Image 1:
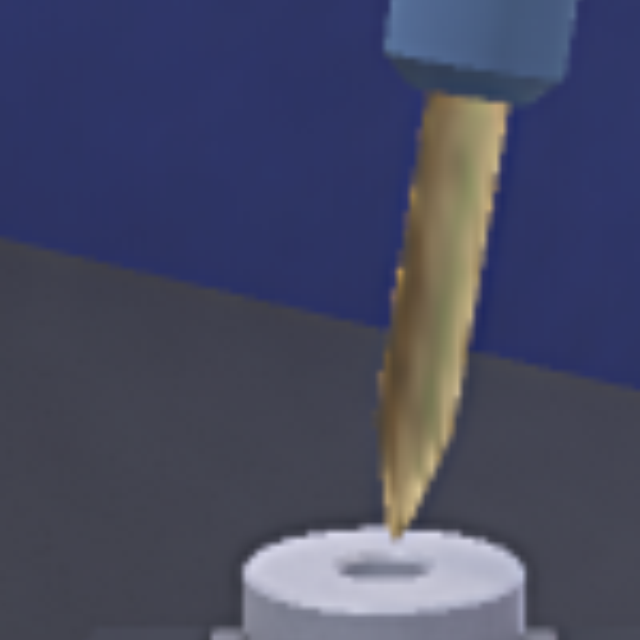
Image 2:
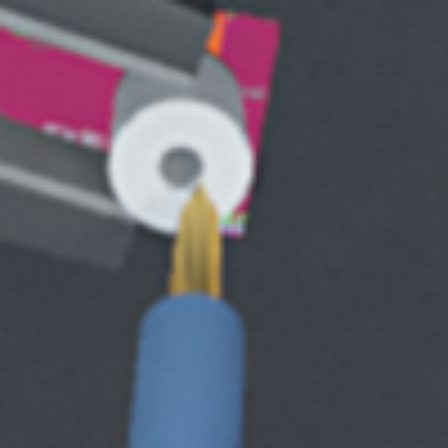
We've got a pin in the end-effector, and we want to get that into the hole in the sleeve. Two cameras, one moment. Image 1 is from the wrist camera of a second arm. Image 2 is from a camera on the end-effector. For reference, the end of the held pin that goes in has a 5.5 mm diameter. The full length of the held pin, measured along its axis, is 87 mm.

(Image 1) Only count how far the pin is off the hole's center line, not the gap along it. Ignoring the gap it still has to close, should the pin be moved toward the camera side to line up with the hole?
Yes
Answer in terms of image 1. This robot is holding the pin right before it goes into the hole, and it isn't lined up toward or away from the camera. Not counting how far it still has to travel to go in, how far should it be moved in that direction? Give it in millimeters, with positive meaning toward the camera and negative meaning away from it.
+3.2 mm
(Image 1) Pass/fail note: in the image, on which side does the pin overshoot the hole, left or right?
Right
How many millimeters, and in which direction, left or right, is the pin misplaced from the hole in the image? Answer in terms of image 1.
0.8 mm, right
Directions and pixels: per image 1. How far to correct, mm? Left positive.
0.8 mm
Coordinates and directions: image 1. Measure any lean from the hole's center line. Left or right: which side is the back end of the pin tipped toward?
Right
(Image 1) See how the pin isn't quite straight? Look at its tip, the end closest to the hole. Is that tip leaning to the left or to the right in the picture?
Left
